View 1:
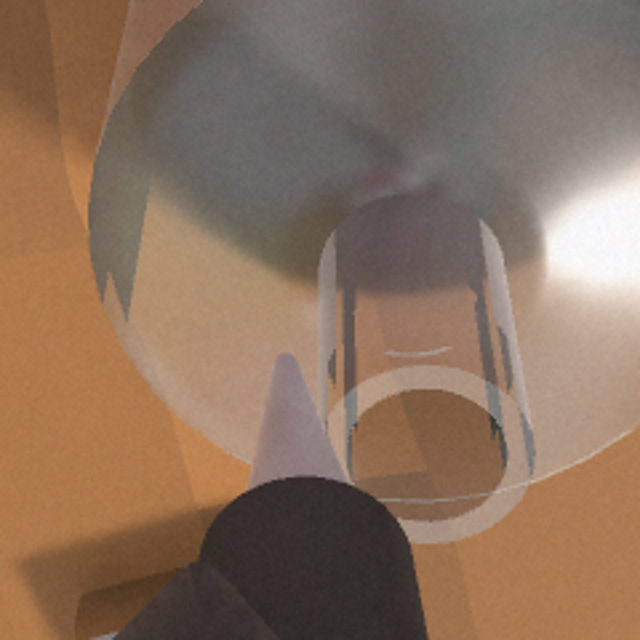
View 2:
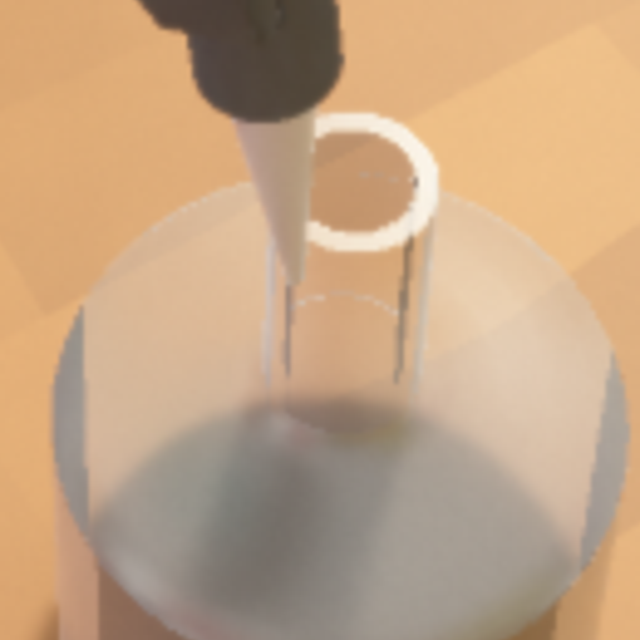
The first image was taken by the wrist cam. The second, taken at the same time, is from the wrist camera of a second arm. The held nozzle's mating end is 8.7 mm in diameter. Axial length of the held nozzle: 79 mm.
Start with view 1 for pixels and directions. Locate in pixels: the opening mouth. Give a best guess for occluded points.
(425, 456)
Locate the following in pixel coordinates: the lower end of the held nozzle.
(285, 363)
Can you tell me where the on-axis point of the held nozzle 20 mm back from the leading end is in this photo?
(297, 492)
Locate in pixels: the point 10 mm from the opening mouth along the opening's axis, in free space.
(432, 531)
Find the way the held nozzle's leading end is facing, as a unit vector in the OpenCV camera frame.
[0.14, -0.36, 0.92]
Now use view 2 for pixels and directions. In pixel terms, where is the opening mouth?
(354, 180)
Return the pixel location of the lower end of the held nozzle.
(295, 277)
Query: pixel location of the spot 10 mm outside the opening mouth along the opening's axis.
(358, 114)
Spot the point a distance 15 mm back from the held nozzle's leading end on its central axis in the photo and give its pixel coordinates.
(281, 173)
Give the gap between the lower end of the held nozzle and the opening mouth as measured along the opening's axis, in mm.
3.3
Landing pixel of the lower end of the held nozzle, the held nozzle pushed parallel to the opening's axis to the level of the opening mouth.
(294, 299)
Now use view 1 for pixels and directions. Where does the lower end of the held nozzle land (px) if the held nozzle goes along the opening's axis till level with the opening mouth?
(286, 341)
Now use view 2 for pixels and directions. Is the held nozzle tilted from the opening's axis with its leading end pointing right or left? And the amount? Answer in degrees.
6 degrees right
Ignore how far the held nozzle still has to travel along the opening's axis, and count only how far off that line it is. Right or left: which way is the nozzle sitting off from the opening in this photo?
left
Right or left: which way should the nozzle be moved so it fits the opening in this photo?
right
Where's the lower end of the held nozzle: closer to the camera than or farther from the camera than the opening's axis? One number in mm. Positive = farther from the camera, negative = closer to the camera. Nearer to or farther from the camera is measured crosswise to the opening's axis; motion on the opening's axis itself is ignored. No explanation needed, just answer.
-13.4
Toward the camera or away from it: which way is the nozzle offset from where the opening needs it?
Toward
